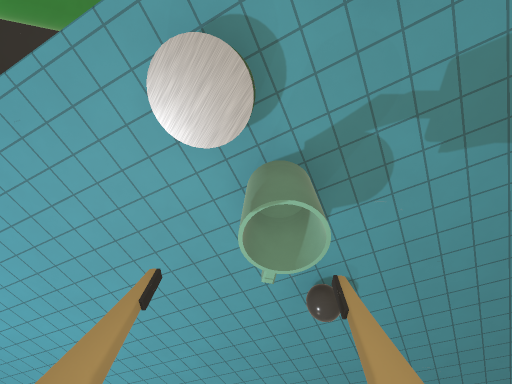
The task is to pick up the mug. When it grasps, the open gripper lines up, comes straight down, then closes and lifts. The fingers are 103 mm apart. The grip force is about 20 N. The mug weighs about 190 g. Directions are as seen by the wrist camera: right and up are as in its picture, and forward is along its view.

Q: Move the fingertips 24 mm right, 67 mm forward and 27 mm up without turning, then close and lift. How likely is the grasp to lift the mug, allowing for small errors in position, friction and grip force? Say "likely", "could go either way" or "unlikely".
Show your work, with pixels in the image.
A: Open fingertips: [218, 216] and [334, 219]
Their height above the table: 58 mm
Way in: clear.
The fingers overlap it by 28 mm from their tips.
Width at the pads: 71 mm
Once gripped, the pads press on it head-on.
Weight: about 190 g
Center of mass: [279, 213], 8 mm horizontally from the middle of where it's gripped
The pads can hold that.
Answer: likely
